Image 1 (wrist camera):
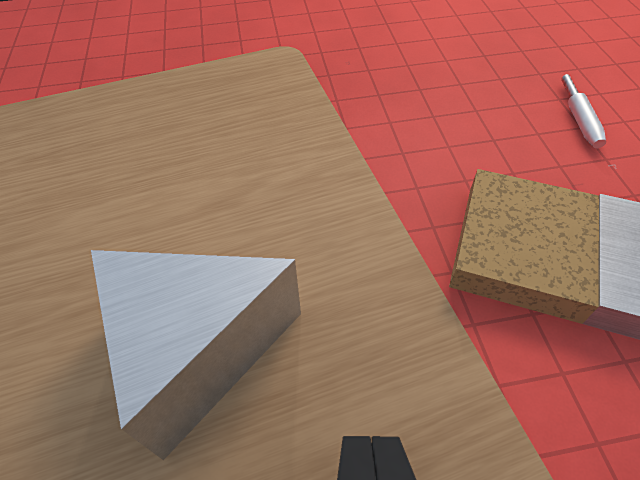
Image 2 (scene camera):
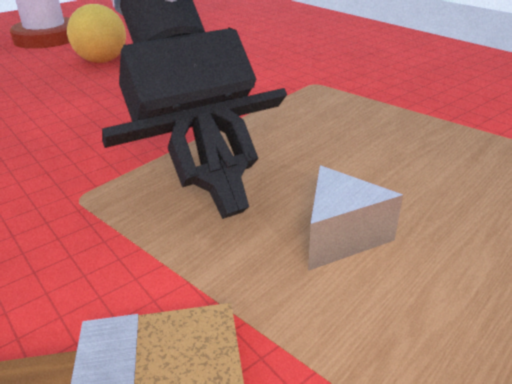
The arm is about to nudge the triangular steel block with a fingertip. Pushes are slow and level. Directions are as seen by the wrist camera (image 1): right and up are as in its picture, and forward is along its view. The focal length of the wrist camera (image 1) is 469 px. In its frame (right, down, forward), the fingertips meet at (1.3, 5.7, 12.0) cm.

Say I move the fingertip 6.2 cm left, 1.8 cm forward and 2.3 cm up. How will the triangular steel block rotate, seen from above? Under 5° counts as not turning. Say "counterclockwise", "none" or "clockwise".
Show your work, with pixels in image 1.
The push goes from (370, 462) to (153, 354).
In image 1, it goes mostly left.
The center of mass is at (187, 331).
The push's line passes below the center of mass.
Pushing left, below the center of mass, turns it clockwise.
Answer: clockwise

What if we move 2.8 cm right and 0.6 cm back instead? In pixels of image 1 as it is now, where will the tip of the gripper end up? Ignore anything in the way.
(487, 475)
